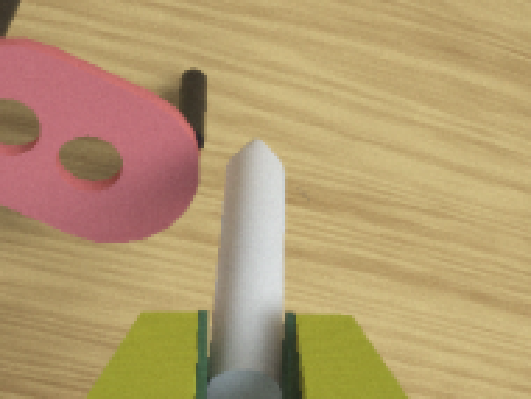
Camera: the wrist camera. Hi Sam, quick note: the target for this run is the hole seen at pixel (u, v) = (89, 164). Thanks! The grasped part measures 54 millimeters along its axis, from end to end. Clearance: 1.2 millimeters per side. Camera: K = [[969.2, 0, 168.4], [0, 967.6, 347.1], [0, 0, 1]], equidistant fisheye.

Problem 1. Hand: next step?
Swing the grasped part's tail end 2° to the right, pivoting on its tip. Shift the grasped part 26.7 mm to the left and 8.9 mm further from the camera. Then push it straight in.
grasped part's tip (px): (256, 144)
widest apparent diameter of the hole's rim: 68 px
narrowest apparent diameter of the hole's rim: 55 px
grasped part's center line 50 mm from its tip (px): (245, 372)
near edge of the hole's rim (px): (90, 136)
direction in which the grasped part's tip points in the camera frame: [0.09, -0.71, 0.70]
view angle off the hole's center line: 35°
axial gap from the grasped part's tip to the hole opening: 2.9 mm
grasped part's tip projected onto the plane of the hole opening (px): (255, 134)
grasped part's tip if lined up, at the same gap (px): (87, 174)
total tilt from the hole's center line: 2°
